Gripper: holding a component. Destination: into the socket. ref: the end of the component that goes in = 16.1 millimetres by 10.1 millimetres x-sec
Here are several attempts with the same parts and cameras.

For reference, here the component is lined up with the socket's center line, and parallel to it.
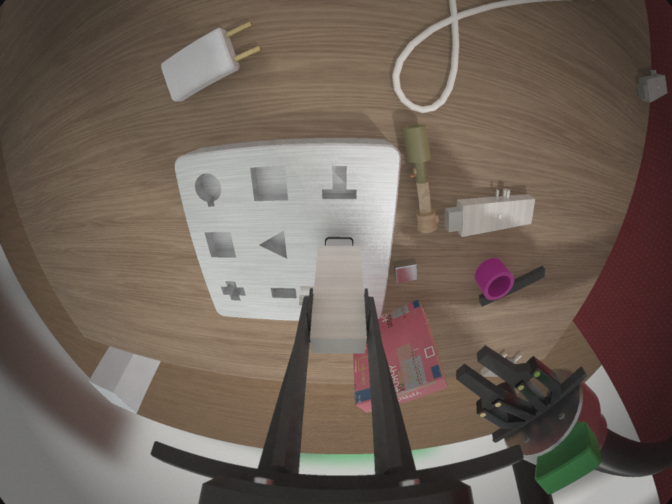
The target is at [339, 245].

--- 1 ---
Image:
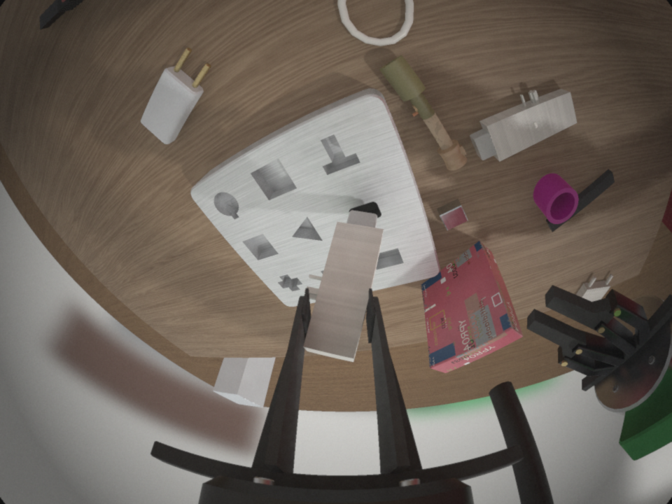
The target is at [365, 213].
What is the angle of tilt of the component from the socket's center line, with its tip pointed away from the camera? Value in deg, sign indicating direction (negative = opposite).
-14.8
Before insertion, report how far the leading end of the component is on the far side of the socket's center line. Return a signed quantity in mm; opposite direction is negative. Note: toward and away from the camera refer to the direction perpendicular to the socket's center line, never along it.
-2.1
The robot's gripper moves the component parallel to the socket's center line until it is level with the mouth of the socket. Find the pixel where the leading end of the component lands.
[363, 210]

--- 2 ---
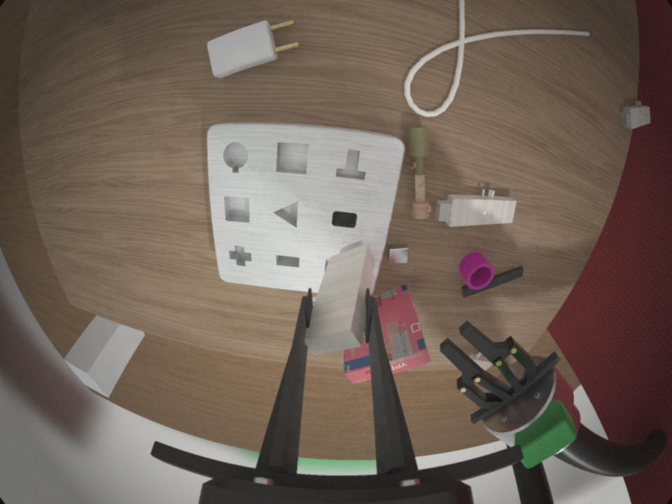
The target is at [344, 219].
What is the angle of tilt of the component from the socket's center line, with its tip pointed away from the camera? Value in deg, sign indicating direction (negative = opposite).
2.4
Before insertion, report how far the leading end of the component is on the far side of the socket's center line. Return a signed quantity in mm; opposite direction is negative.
8.4
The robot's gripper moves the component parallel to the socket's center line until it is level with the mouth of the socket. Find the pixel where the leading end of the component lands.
[352, 229]

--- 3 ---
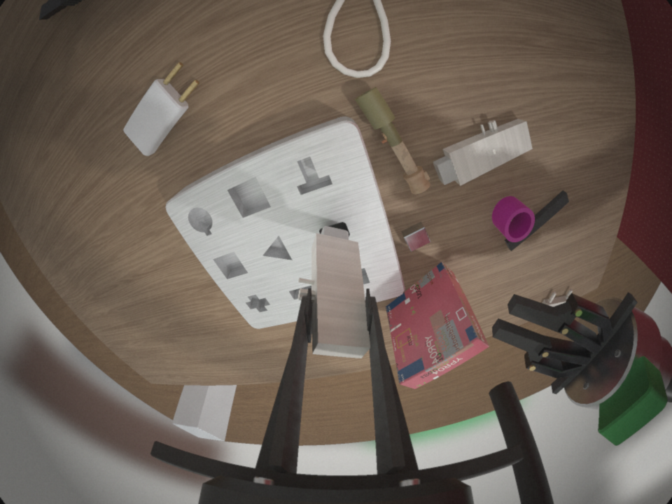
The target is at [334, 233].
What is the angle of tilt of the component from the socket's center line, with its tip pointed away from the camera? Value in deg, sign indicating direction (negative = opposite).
-6.3
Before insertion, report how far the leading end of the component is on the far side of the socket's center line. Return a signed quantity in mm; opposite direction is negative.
-1.7
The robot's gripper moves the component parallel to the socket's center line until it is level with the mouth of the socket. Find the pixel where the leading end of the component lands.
[333, 230]

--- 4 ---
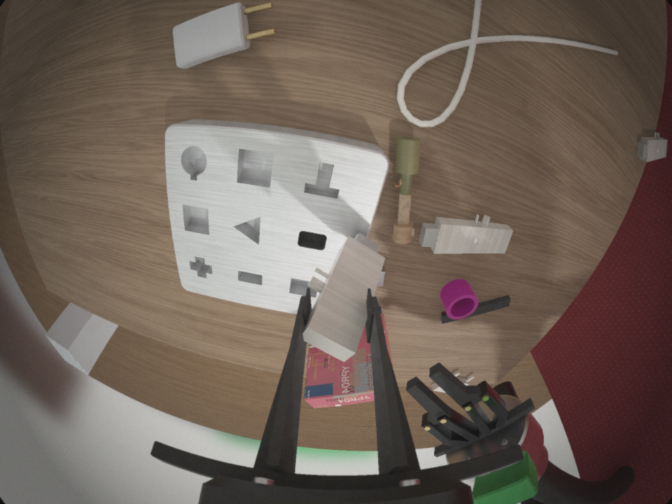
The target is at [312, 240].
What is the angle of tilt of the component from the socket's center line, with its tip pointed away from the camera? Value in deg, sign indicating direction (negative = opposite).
-1.5
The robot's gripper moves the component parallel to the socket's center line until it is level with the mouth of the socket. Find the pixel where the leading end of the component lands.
[365, 241]

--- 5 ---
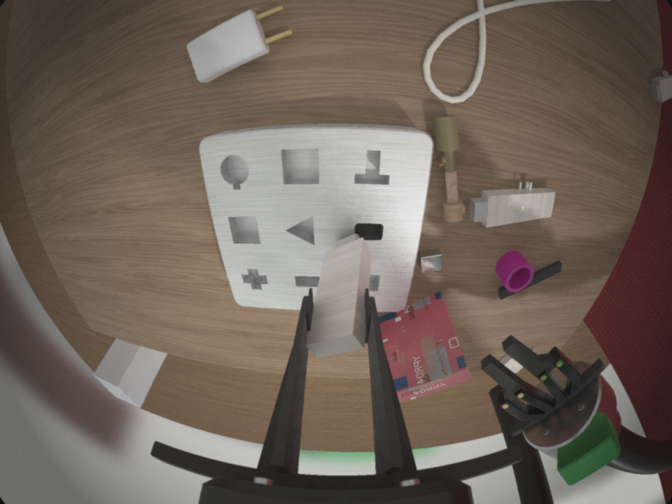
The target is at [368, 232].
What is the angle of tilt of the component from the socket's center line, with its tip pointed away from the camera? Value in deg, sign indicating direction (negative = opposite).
-1.0
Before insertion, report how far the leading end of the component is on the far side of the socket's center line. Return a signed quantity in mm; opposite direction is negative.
5.8
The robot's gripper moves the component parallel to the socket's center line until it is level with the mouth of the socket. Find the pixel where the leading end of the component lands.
[349, 241]

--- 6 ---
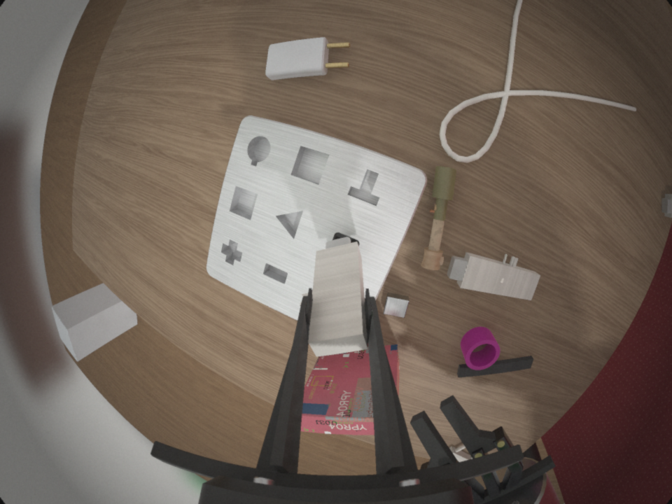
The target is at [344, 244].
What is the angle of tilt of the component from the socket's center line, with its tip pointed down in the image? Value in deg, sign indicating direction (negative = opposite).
-17.7
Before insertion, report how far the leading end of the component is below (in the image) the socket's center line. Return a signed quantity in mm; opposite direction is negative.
-0.9
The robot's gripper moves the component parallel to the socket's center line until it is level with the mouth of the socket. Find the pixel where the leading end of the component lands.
[341, 242]

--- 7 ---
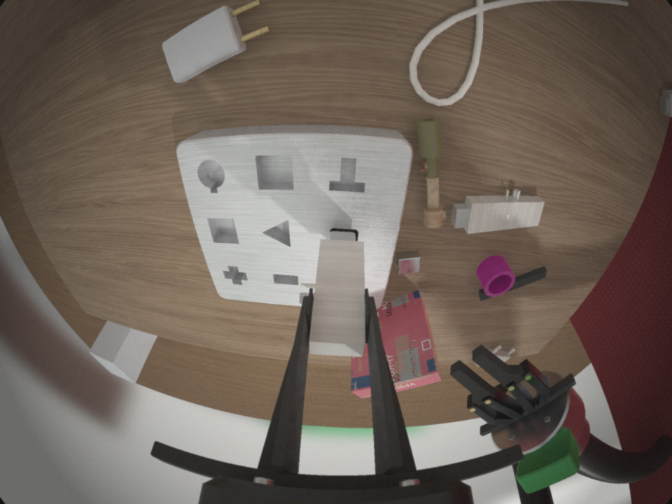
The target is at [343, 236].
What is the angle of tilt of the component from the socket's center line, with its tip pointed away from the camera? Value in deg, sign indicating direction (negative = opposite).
0.0
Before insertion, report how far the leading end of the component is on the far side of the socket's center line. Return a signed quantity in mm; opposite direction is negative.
0.0
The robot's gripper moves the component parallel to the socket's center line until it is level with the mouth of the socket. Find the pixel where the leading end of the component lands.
[342, 236]
